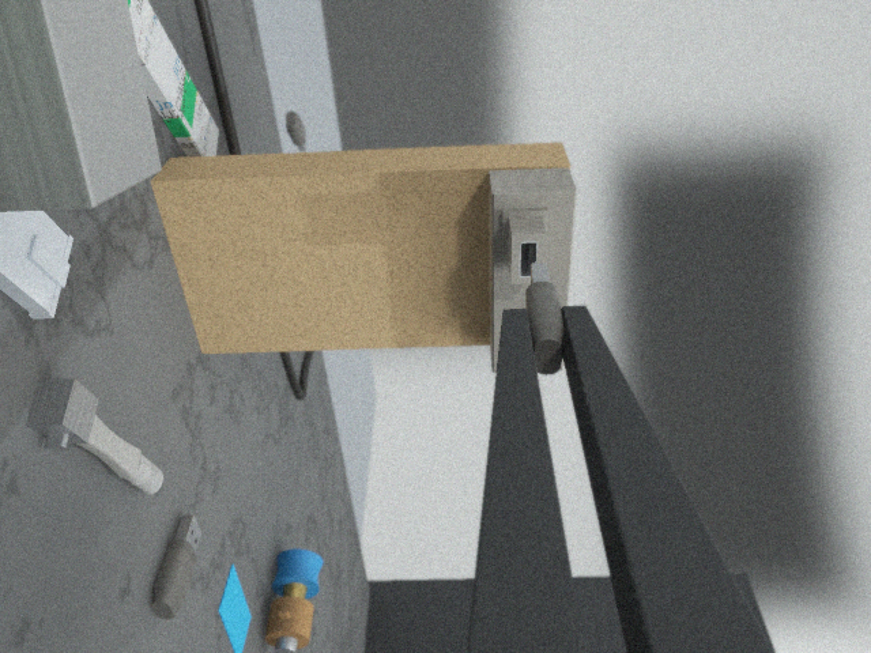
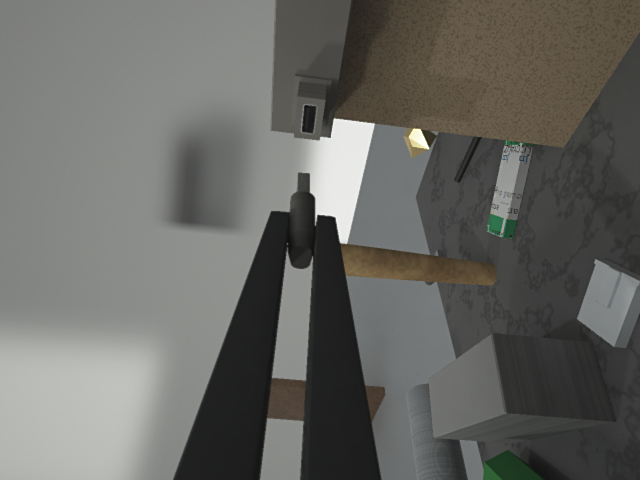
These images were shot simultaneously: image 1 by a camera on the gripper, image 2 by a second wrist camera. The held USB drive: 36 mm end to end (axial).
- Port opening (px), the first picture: [528, 259]
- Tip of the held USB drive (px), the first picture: [538, 280]
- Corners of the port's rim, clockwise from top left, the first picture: [521, 243], [536, 242], [535, 275], [520, 276]
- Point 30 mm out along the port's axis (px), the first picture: [538, 310]
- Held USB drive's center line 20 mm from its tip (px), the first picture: [543, 320]
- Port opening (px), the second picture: [309, 119]
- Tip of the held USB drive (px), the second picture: [302, 185]
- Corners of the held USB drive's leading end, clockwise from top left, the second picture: [297, 172], [310, 172], [307, 197], [296, 196]
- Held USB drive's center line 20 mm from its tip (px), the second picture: [301, 222]
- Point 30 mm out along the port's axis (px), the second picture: [304, 163]
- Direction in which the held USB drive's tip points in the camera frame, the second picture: [-0.01, -0.73, 0.68]
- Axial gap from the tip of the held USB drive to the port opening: 30.1 mm
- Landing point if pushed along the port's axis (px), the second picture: [307, 140]
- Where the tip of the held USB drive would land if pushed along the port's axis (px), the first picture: [528, 232]

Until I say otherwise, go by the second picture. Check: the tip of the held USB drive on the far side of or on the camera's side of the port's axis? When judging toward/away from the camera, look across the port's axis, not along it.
Far side

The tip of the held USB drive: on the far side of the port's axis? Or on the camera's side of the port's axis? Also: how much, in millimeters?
10.2 mm to the far side

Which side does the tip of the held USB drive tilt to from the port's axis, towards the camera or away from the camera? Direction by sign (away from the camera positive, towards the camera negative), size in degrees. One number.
0

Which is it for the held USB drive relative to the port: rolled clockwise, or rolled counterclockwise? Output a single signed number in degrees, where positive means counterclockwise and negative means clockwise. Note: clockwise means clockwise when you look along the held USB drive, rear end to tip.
2

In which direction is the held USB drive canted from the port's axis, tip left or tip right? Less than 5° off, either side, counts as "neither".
neither

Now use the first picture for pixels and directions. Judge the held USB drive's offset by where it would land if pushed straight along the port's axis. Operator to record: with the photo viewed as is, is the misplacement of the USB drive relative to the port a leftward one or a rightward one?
Rightward

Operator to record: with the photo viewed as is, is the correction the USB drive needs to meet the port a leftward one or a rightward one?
Leftward
